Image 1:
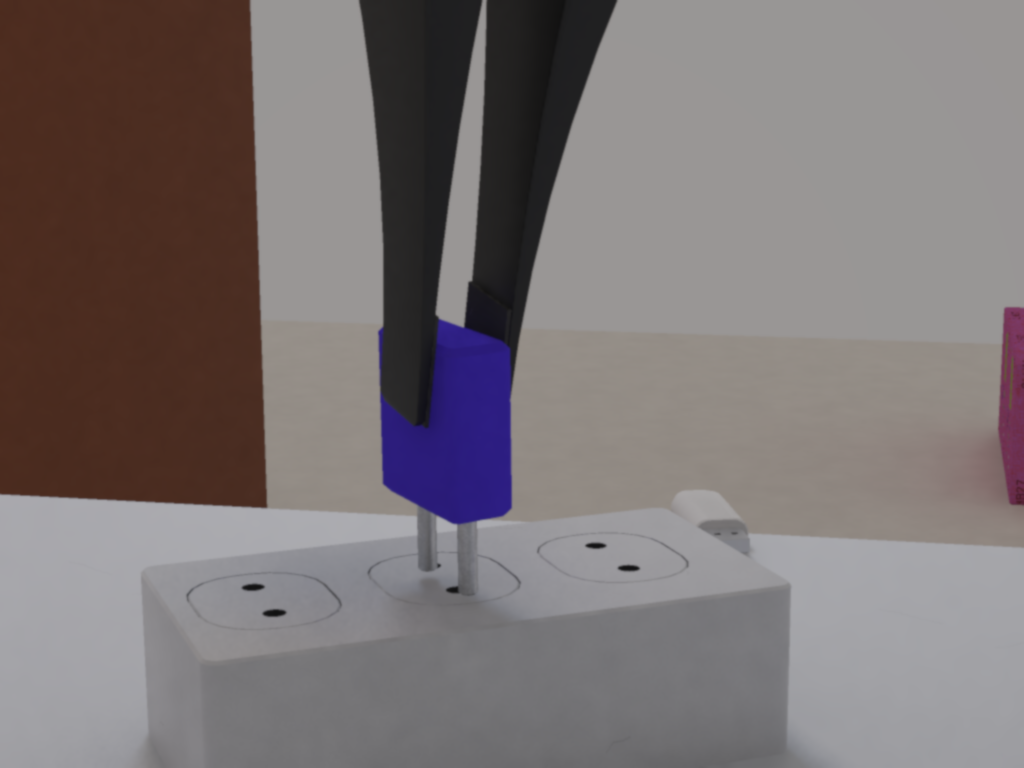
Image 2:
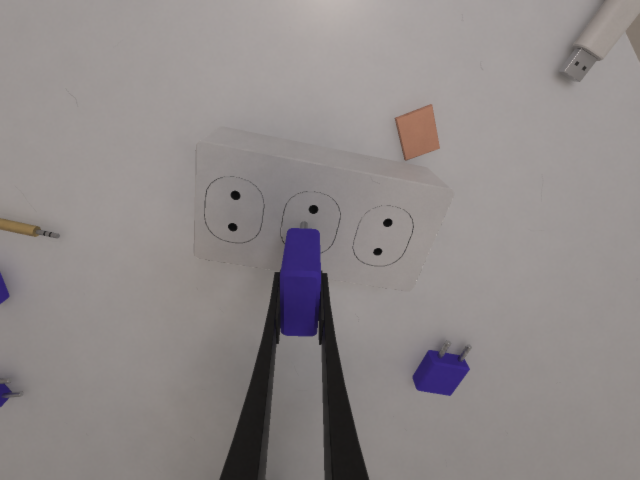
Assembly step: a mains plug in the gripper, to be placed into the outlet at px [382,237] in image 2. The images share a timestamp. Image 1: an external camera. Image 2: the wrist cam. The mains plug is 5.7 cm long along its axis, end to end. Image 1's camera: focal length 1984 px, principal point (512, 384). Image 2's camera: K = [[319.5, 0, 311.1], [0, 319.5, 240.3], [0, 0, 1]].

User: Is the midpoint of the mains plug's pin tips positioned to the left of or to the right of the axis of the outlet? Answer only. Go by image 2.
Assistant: left

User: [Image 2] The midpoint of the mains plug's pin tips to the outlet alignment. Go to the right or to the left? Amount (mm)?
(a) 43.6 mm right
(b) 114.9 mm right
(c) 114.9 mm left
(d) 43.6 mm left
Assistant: a

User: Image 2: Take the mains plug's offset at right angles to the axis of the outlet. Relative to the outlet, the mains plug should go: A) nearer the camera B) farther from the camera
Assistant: B

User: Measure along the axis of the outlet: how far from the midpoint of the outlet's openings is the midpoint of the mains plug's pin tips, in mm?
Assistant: 2.0 mm

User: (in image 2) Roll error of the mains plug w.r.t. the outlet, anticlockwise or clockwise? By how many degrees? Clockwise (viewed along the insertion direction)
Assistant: 9 degrees anticlockwise

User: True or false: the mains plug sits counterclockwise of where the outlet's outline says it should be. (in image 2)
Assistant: True.

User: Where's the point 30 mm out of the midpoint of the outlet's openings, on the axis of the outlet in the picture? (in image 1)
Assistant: (612, 432)

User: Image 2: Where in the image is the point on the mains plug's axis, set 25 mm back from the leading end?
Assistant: (302, 264)

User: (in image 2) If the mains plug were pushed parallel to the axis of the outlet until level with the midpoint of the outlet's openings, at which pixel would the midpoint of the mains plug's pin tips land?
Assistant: (303, 237)

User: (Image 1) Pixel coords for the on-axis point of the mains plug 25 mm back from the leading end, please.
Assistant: (445, 472)

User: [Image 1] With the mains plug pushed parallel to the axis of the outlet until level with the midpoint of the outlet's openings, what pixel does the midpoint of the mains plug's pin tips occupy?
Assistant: (447, 589)

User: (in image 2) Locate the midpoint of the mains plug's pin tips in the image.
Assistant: (303, 239)

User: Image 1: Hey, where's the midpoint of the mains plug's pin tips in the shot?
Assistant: (447, 581)

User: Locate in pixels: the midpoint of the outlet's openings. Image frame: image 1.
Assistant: (612, 556)

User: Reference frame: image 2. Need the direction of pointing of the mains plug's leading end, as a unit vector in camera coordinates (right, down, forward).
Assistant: [0.01, -0.50, 0.87]

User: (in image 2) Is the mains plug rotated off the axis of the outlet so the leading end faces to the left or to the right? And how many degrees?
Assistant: 1 degree right

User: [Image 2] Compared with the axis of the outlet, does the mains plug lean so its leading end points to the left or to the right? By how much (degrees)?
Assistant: 1 degree right

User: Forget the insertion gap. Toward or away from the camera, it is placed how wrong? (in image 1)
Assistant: Too much toward the camera

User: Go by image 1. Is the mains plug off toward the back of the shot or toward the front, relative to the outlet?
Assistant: Toward the front
